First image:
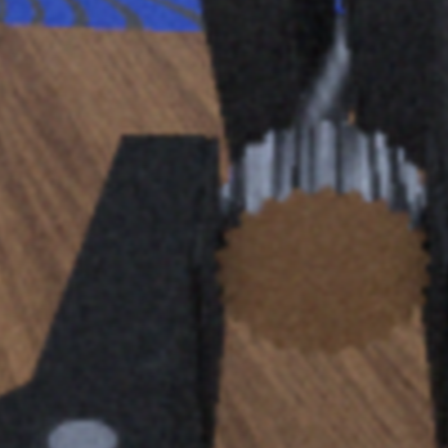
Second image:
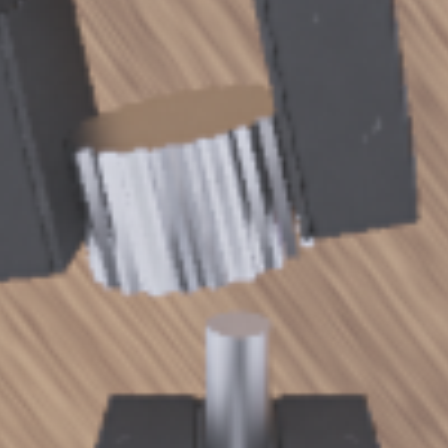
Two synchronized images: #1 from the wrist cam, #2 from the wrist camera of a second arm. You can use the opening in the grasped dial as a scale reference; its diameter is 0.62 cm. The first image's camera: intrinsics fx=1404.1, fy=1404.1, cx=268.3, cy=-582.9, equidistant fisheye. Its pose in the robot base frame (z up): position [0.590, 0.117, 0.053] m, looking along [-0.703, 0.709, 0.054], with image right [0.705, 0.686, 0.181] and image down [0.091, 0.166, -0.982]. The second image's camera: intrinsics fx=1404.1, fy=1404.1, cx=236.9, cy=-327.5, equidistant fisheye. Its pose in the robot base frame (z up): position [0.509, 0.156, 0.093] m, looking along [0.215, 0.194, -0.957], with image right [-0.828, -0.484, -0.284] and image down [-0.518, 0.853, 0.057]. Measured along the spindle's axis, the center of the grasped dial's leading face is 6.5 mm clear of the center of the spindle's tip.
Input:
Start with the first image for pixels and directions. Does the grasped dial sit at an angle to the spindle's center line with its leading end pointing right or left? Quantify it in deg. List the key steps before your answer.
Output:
Leading end at (322, 205)
10 mm back along its center line: (323, 257)
If it were straight, that would be at (302, 256)
The difference has a component of 19.5 px right
At about 10.21 px/mm, that's 19.5 / 10.21 = 1.9 mm
Its tail end leans asin(1.9 / 10) = 11° that way, so its leading end points left
Answer: 11 deg left

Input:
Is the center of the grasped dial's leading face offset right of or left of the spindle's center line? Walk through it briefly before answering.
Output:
Leading end at (322, 205), spindle at (304, 157)
Gap along the axis ≈ 6.5 mm
Pushed straight on, it lands at (334, 175)
Its miss has a component of 34.9 px right
Scale that way ≈ 9.24 px/mm
Offset = 34.9 / 9.24 = 3.8 mm
Answer: Right

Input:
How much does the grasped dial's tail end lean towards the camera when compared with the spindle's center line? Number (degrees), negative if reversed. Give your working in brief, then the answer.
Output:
Leading end at (322, 205)
10 mm back along its center line: (323, 257)
If it were straight, that would be at (302, 256)
The difference has a component of 5.1 px closer to the camera
At about 7.92 px/mm, that's 5.1 / 7.92 = 0.6 mm
Its tail end leans asin(0.6 / 10) = 3° that way, so its leading end points farther from the camera
Answer: 3

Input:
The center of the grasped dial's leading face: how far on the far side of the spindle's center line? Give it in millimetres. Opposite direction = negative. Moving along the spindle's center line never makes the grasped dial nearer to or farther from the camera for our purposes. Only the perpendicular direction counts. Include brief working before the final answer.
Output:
The first image: leading end at (322, 205), spindle at (304, 157)
The second image: leading end at (205, 250), spindle at (238, 324)
Let g be the gap along the axis, d the offset away from the first image's camera, and s the offset to the right in the first image
s ≈ 3.8 mm
In the first image it looks 4.2 mm out along the axis: 0.54 g + 0.84 d - 0.02 s = 4.2
In the second image it looks 6.9 mm out along the axis: 0.91 g + 0.37 d + 0.17 s = 6.9
Solving: g = 6.5 mm, d = 0.9 mm
Answer: 0.9
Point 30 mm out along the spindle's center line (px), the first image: (234, 313)
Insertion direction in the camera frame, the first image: [0.23, -0.01, 0.97]
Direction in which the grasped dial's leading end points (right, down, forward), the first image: [0.03, 0.00, 1.00]
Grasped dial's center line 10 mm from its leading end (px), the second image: (183, 148)
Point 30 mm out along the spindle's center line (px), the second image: (240, 7)
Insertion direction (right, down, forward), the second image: [0.00, 1.00, -0.05]
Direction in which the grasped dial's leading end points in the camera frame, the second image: [0.20, 0.98, -0.07]
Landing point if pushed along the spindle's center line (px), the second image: (205, 313)
